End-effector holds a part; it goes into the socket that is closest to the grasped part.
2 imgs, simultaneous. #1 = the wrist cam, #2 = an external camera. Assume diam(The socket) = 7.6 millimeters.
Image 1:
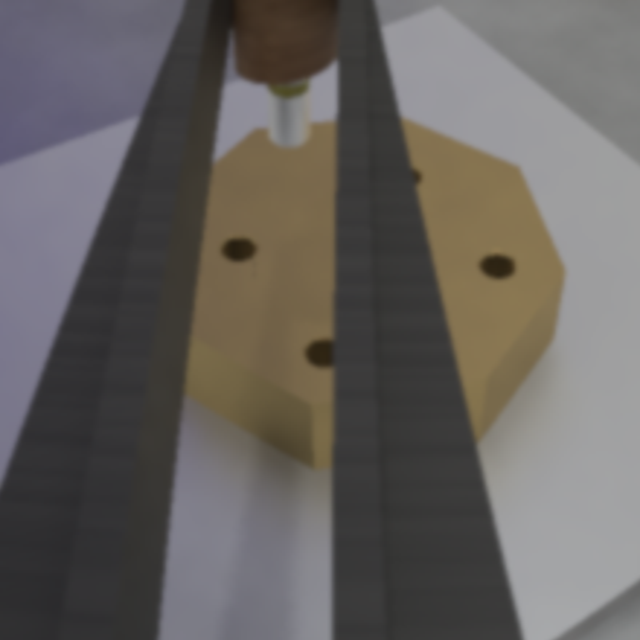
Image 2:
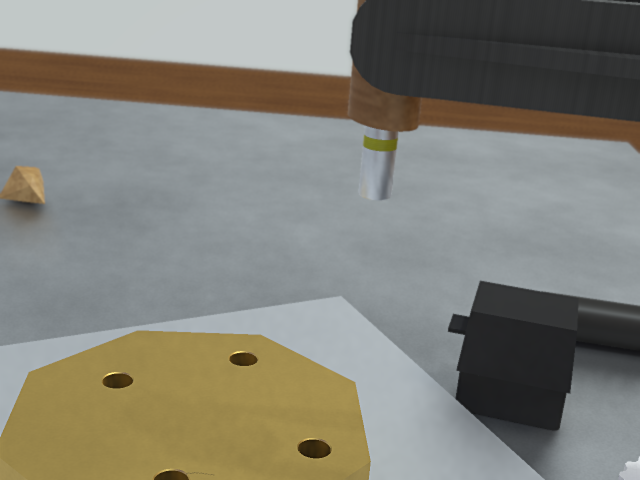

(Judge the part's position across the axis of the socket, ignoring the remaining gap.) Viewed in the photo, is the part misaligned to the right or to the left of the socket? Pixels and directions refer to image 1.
Left
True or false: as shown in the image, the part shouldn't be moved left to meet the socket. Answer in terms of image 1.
True
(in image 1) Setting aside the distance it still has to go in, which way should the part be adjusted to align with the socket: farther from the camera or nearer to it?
Farther
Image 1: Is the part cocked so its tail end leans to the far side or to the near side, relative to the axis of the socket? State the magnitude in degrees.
0°
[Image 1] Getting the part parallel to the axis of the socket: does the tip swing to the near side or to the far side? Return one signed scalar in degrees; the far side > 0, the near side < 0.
0
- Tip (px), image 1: (289, 134)
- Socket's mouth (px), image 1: (324, 352)
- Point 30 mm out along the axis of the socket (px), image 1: (322, 249)
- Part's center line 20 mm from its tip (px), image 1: (287, 32)
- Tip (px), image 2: (374, 194)
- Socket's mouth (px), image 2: (314, 447)
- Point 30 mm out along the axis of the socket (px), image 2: (324, 332)
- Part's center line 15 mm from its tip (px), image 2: (382, 121)
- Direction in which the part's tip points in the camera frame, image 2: [-0.07, 0.92, 0.37]
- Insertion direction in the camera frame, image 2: [-0.07, 0.92, 0.37]
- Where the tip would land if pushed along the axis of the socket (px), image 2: (347, 465)
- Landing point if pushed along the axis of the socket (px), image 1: (298, 383)
